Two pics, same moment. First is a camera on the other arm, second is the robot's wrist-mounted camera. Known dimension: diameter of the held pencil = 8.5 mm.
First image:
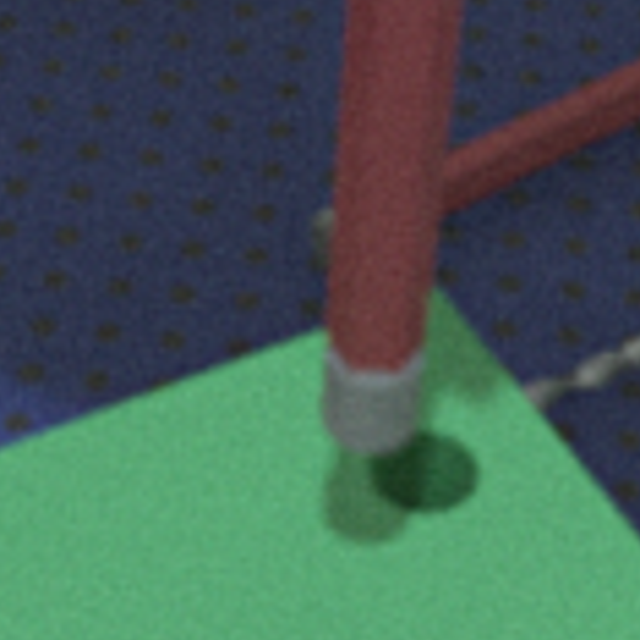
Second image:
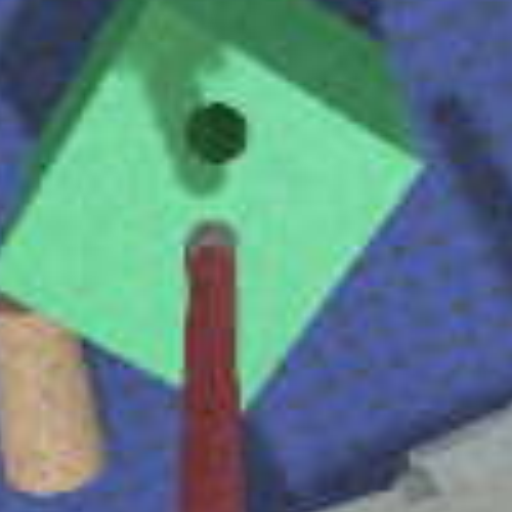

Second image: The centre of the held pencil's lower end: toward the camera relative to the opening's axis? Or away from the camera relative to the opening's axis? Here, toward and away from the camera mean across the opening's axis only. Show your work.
The second image: leading end at (211, 241), opening at (217, 133)
The first image: leading end at (367, 423), opening at (423, 471)
Let g be the gap along the axis, d the offset away from the second image's camera, and s the offset to the right in the second image
s ≈ 0.0 mm
In the second image it looks 16.9 mm out along the axis: 0.33 g + 0.94 d = 16.9
In the first image it looks 3.7 mm out along the axis: 0.66 g - 0.67 d - 0.33 s = 3.7
Solving: g = 17.6 mm, d = 11.8 mm
So: Away
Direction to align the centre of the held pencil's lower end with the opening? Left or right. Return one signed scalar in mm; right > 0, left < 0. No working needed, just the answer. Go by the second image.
0.0
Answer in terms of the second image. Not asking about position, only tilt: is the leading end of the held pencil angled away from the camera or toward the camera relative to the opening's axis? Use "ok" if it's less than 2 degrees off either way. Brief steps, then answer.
If it were straight, the held pencil would be seen about 24° from end-on
It's seen about 24° from end-on
Its tail end leans 24 - 24 = 0°
So: ok
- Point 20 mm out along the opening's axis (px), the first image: (438, 321)
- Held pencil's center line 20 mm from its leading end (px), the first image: (382, 258)
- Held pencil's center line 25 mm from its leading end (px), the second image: (211, 312)
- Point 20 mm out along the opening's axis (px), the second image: (214, 178)
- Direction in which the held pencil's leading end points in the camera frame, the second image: [0.01, -0.51, 0.86]
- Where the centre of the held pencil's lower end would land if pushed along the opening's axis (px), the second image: (213, 200)
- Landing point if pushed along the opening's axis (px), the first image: (358, 552)
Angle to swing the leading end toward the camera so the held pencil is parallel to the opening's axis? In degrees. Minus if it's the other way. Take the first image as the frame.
1
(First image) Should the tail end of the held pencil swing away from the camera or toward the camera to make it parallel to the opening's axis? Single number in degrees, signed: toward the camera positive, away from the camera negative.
-1
